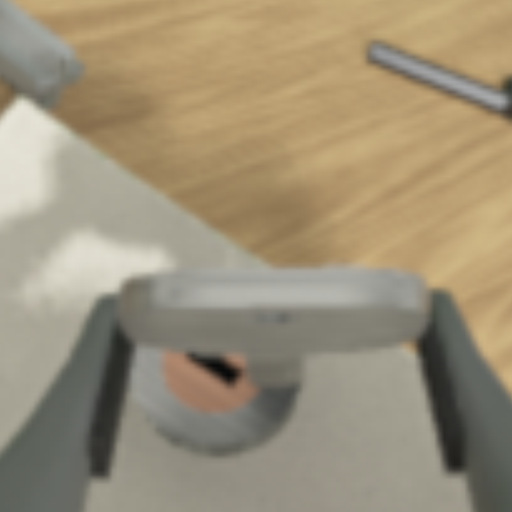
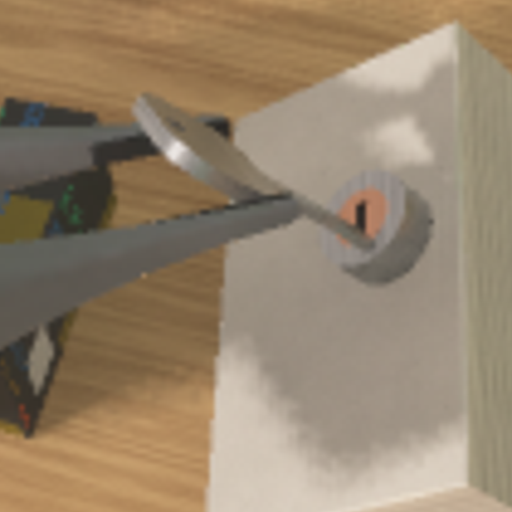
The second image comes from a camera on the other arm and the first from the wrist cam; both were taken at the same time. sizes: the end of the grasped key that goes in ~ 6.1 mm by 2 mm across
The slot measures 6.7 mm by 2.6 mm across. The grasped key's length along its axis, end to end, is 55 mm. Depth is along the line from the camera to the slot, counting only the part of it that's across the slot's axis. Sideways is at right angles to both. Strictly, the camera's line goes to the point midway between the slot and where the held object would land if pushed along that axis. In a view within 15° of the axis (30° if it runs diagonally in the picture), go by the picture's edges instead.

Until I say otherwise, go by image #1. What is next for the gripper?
Tilt the grasped key's tail end 5° toward the top of the picture, pivoting on its tip. Twist it 36° clockwise, as seen from its tail end. Move the grasped key 7.2 mm to the left and 1.9 mm toward the top of the picture. Then push it straight in.

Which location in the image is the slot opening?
(214, 364)

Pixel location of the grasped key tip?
(277, 380)

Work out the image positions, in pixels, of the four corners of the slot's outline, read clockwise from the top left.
(197, 340), (245, 371), (231, 388), (184, 356)

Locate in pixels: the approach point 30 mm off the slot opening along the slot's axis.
(200, 297)

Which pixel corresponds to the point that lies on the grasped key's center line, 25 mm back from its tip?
(275, 348)

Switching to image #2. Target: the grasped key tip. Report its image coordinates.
(371, 245)

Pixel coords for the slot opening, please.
(361, 217)

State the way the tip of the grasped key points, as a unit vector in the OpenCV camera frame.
[0.70, 0.40, 0.59]

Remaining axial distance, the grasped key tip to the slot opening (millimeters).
0.2 mm

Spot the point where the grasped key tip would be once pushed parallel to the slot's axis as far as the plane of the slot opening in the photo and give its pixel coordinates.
(371, 245)

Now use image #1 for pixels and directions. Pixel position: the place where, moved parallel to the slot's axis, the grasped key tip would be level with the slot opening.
(277, 380)
